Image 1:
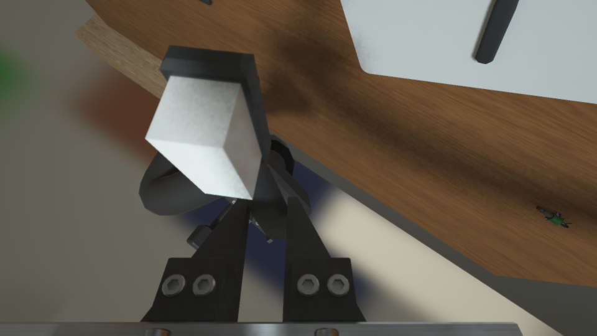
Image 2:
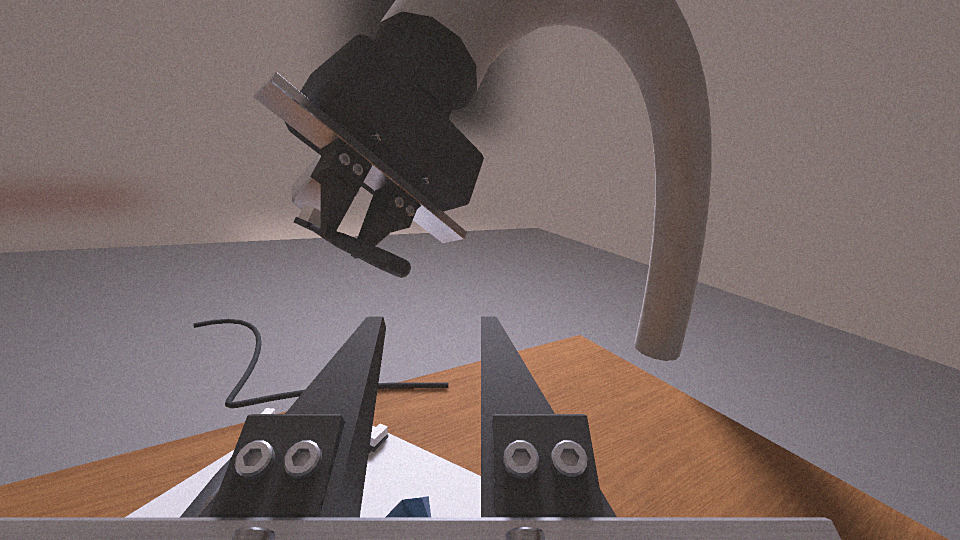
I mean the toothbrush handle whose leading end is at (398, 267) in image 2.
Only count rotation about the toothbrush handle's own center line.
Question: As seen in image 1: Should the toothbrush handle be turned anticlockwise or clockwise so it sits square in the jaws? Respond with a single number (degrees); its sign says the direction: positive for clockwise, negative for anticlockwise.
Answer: -8
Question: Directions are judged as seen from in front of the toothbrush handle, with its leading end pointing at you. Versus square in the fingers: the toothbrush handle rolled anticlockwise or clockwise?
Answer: Anticlockwise
